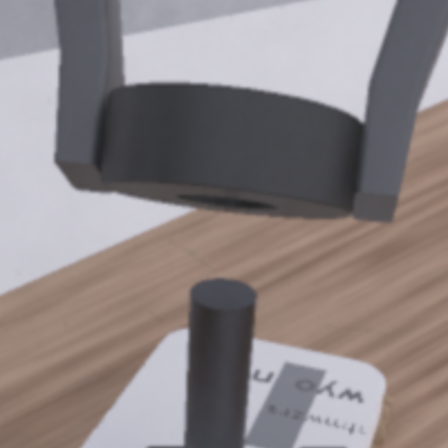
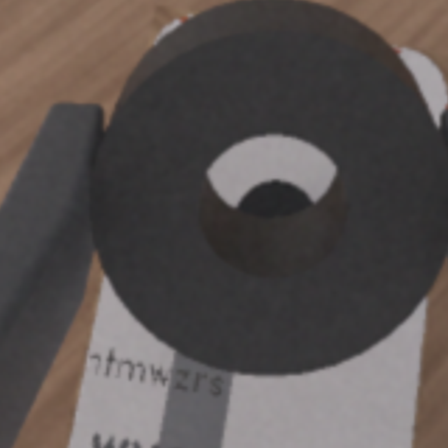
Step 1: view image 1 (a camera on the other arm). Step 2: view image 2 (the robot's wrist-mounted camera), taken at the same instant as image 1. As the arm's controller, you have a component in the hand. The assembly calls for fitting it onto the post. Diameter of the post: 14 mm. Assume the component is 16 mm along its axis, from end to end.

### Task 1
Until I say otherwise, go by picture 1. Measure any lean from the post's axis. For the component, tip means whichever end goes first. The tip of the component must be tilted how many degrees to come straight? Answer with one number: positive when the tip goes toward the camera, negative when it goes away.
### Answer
-27°

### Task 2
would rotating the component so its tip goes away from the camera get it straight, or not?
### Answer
yes

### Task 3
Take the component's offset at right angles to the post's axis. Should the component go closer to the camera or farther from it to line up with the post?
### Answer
Farther

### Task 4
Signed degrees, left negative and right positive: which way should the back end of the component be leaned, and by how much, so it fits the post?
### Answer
-2°

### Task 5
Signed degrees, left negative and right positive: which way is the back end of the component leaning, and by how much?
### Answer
+2°

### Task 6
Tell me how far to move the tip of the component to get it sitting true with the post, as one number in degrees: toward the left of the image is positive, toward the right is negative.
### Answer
-2°
